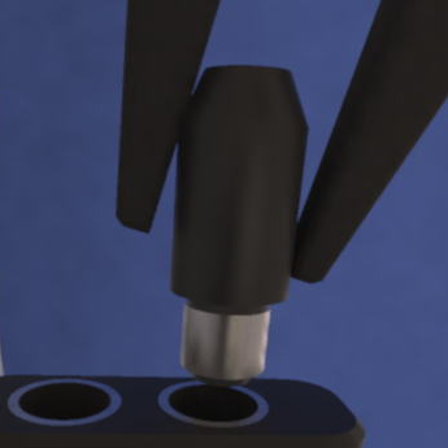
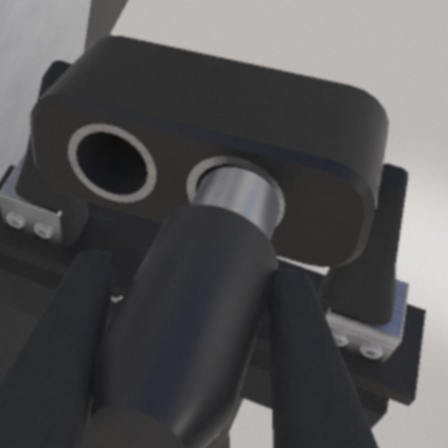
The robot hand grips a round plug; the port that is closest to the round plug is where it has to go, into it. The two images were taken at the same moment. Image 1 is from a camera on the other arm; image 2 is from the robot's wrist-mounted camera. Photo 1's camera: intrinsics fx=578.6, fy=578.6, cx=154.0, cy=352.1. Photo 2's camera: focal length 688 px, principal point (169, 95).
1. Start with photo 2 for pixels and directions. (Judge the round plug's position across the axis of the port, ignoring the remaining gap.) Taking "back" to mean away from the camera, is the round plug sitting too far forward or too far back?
too far forward
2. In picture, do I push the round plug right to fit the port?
No
